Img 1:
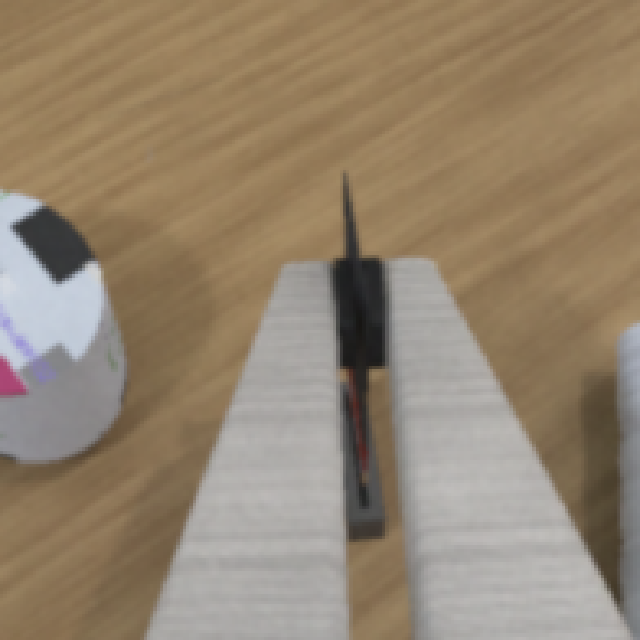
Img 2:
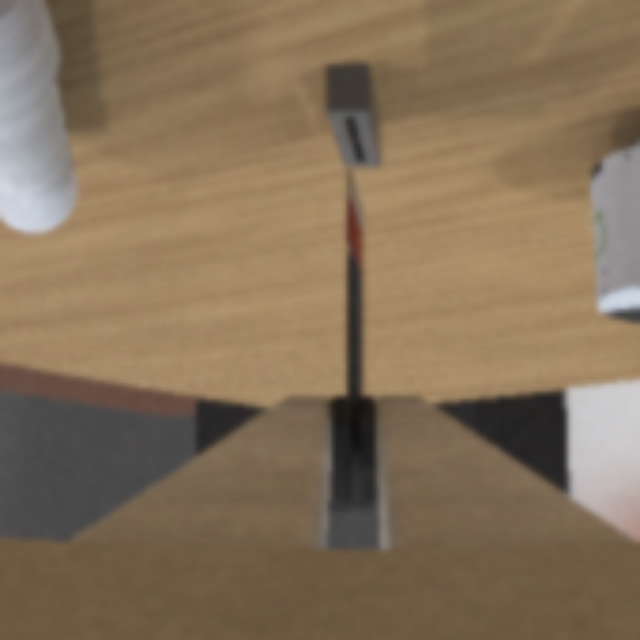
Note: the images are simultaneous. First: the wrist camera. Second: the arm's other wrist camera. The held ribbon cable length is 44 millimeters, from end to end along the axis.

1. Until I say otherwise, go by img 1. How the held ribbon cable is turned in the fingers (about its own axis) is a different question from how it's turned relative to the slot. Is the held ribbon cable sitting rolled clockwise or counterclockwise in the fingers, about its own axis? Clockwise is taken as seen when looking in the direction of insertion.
Counterclockwise
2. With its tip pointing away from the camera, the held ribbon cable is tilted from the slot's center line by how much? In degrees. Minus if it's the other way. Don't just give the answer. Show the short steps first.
If it were straight, the held ribbon cable would be seen about 30° from end-on
It's seen about 30° from end-on
Its tail end leans 30 - 30 = 0°
Answer: 0
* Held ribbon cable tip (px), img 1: (356, 424)
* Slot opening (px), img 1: (356, 447)
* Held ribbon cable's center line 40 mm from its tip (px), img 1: (355, 256)
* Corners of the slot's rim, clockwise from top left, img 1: (344, 392), (351, 391), (369, 506), (361, 507)
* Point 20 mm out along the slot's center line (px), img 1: (355, 379)
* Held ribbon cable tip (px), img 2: (355, 190)
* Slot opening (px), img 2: (355, 142)
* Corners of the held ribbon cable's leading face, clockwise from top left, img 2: (346, 170), (351, 170), (363, 209), (359, 209)
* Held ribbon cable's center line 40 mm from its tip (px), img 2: (355, 476)
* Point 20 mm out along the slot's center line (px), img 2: (355, 279)
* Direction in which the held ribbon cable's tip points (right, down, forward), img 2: [0.00, -0.95, 0.32]
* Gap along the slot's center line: 7.3 mm
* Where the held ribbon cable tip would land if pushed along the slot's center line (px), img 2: (355, 142)
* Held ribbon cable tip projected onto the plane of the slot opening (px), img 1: (356, 447)
